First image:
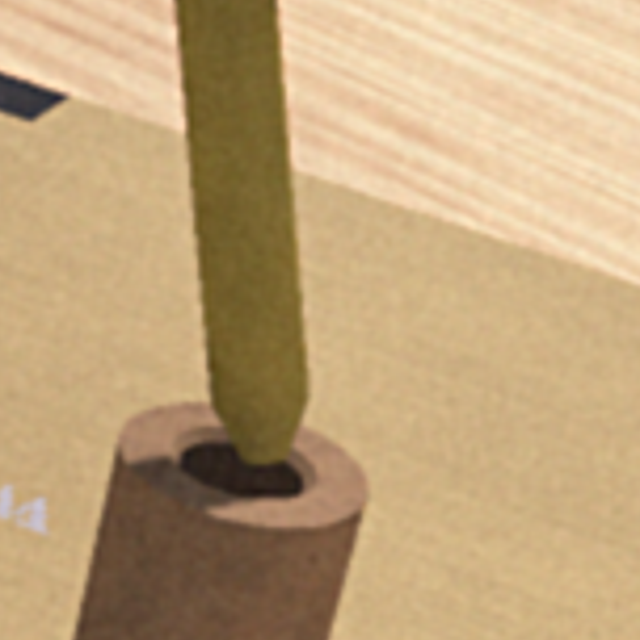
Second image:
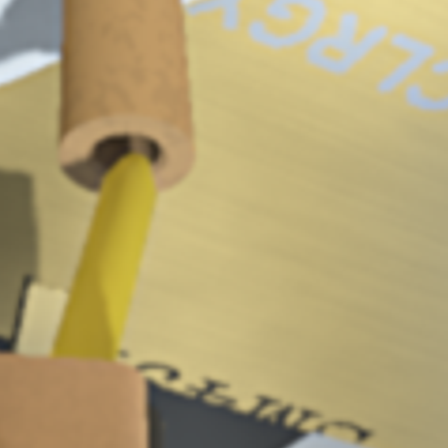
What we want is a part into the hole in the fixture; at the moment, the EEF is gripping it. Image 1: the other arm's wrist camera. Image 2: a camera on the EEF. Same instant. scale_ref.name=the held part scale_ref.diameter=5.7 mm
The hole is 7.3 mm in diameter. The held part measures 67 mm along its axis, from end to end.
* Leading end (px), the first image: (265, 456)
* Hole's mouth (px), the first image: (243, 462)
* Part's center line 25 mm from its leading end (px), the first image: (227, 22)
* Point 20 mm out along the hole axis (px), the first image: (323, 141)
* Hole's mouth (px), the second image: (126, 157)
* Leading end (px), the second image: (137, 163)
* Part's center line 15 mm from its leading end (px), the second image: (101, 292)
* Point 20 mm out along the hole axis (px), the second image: (132, 374)
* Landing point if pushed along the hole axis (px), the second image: (137, 158)
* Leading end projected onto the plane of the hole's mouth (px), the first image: (262, 465)
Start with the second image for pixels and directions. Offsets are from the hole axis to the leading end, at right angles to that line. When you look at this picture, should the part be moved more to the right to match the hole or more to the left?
left
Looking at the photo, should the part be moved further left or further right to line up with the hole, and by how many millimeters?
Further left, 1 mm
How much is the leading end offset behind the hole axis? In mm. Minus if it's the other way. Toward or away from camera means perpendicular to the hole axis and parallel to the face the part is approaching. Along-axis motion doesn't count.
0
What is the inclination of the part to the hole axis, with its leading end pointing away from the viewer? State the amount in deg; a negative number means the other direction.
13
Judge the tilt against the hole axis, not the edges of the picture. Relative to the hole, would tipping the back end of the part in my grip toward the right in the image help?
Yes
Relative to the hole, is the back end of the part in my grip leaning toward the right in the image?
No
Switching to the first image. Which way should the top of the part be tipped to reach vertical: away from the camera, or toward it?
toward
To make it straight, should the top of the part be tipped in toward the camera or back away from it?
It should be tipped 8 degrees in toward the camera.
